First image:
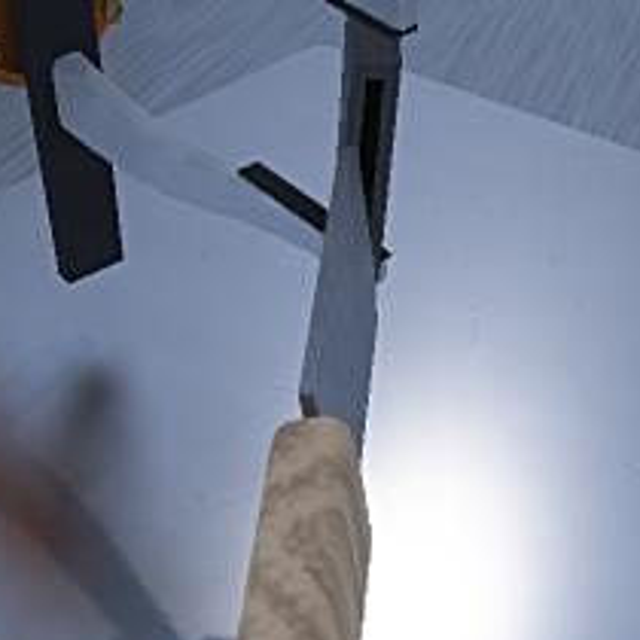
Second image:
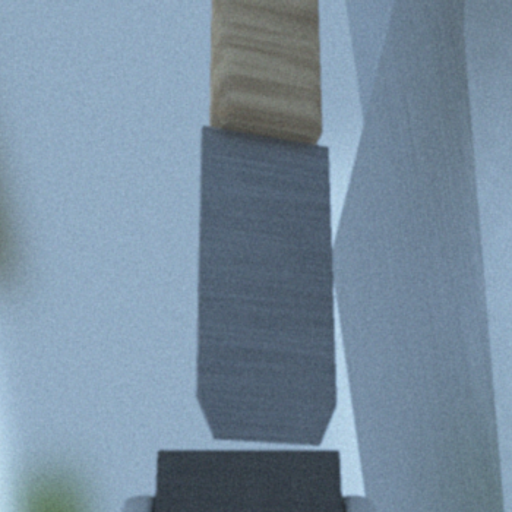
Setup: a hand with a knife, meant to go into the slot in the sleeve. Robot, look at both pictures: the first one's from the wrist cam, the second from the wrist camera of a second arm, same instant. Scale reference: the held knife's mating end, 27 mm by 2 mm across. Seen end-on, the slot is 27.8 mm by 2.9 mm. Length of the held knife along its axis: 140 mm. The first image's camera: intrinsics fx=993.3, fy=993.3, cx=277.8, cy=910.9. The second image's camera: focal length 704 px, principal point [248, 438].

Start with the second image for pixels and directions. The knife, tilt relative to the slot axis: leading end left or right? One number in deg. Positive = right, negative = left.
0
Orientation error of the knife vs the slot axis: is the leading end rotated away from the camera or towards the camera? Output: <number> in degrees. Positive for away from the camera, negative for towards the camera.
+5
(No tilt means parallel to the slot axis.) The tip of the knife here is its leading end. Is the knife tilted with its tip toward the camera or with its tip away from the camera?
It's tilted 5° with its tip away from the camera.
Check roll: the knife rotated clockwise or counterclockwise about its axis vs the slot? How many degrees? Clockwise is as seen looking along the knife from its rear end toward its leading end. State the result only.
14° counterclockwise
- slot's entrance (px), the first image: [366, 182]
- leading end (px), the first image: [363, 214]
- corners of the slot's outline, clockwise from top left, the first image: [365, 80], [384, 80], [366, 269], [350, 269]
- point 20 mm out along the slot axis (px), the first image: [366, 254]
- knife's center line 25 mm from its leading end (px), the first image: [350, 306]
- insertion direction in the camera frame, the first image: [0.03, -0.89, 0.45]
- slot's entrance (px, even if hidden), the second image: [248, 455]
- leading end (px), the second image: [267, 442]
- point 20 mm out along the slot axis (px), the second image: [248, 356]
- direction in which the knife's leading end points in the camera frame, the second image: [0.00, 0.97, -0.25]
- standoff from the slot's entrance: 3 mm
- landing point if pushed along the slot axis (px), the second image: [268, 455]
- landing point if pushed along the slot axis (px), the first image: [363, 205]
